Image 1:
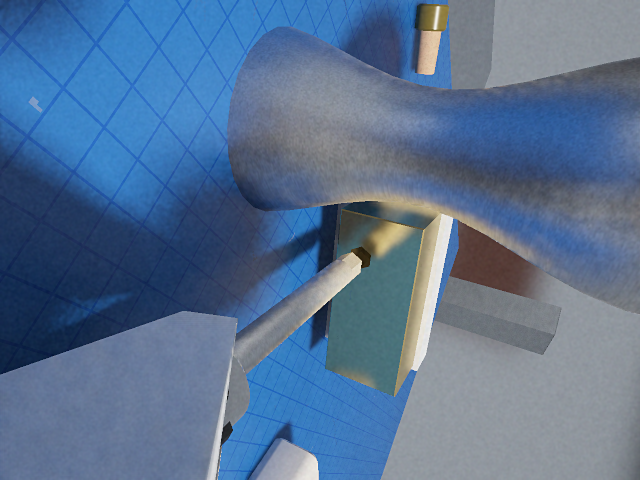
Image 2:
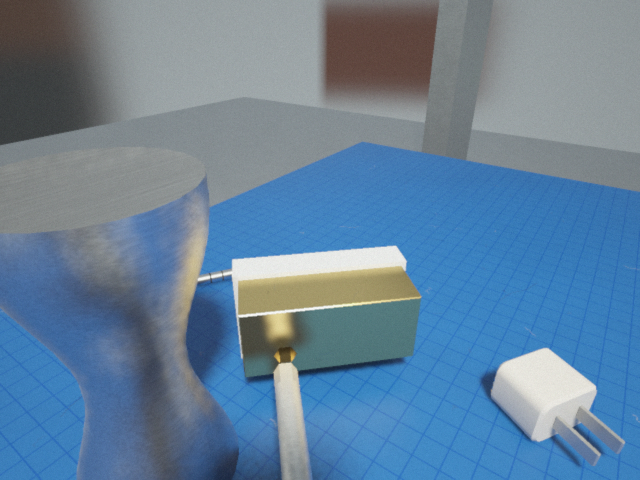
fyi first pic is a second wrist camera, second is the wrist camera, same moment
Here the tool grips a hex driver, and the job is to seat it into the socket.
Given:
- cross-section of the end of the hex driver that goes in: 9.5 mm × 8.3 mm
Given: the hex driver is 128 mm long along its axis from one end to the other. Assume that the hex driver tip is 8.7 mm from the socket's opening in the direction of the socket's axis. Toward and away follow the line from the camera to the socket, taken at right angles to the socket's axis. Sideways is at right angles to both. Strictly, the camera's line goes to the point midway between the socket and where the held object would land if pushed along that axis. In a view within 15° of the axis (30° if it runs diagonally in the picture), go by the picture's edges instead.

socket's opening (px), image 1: (360, 257)
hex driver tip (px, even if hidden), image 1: (351, 263)
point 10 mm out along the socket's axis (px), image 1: (349, 266)
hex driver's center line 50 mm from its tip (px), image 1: (281, 320)
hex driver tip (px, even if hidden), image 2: (285, 369)
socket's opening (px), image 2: (285, 354)
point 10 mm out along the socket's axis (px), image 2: (288, 372)
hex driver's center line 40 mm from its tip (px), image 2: (295, 459)
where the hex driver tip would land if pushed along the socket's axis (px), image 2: (283, 355)
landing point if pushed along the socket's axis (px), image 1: (360, 255)
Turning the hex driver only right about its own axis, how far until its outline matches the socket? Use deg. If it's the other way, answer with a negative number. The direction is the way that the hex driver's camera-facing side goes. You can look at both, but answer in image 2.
0
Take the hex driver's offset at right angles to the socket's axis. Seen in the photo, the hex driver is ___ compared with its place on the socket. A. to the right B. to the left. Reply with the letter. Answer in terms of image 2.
B
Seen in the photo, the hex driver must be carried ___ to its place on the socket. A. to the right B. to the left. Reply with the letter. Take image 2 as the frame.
A
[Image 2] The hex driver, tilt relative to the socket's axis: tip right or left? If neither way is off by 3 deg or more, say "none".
none
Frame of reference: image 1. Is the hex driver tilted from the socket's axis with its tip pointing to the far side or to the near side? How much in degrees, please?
far side, 1 deg
